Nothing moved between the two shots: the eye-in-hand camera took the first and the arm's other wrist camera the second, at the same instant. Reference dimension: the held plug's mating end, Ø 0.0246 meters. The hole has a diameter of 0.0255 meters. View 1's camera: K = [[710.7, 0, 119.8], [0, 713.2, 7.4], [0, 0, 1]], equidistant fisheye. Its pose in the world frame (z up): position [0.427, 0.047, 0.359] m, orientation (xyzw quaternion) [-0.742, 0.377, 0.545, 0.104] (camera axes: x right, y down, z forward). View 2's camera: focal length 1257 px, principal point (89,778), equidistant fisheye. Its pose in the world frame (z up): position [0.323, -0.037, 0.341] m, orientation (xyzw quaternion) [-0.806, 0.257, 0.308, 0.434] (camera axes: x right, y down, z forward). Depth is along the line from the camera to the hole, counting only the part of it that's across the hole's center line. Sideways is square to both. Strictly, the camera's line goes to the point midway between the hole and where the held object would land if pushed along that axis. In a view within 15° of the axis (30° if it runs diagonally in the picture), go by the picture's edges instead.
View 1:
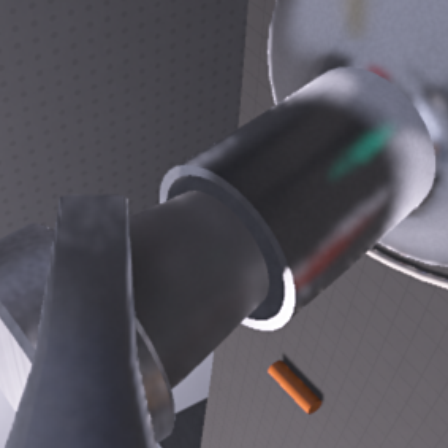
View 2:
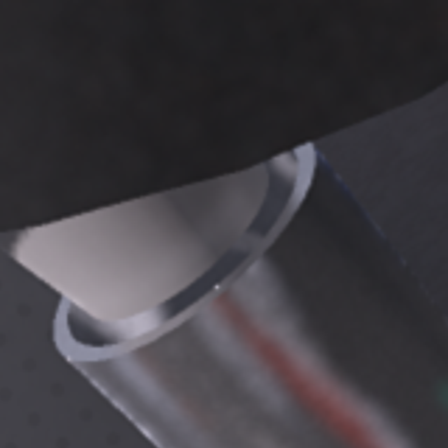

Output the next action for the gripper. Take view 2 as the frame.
It's lined up and straight, so push it straight in.
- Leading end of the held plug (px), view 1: (219,250)
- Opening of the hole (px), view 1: (222,250)
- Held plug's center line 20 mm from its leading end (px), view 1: (111,321)
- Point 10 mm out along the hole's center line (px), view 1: (170,286)
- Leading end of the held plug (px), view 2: (174,237)
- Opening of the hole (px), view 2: (178,238)
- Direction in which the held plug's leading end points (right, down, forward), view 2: [0.65, 0.49, 0.58]
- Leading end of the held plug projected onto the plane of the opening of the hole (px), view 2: (176,238)
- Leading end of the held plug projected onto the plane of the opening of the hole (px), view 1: (220,249)
